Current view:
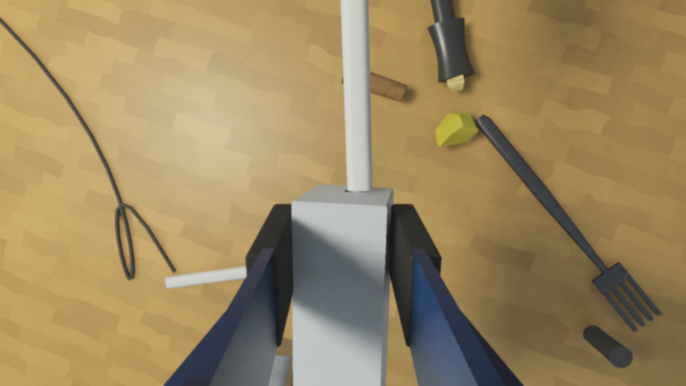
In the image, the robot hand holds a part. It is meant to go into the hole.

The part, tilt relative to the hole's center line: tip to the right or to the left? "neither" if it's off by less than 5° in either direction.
neither

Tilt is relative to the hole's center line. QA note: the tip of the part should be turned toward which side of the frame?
Left

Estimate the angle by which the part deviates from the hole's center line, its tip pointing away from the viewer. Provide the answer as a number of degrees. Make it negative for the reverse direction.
2

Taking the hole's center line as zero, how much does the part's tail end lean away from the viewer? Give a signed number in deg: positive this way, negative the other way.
-2

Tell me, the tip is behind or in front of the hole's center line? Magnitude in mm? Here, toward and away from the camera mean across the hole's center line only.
2 mm in front

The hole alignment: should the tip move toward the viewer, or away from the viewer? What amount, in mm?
2 mm away

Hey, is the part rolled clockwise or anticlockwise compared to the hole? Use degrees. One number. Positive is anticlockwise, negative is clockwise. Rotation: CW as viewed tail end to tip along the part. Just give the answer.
5

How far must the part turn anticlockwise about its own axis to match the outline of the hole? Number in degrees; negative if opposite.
-5
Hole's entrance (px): (356, 191)
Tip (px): (360, 189)
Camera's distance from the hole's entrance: 13.2 cm
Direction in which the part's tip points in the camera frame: [0.04, 0.98, 0.22]
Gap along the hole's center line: 1 mm
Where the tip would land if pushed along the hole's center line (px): (360, 192)
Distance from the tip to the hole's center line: 2 mm
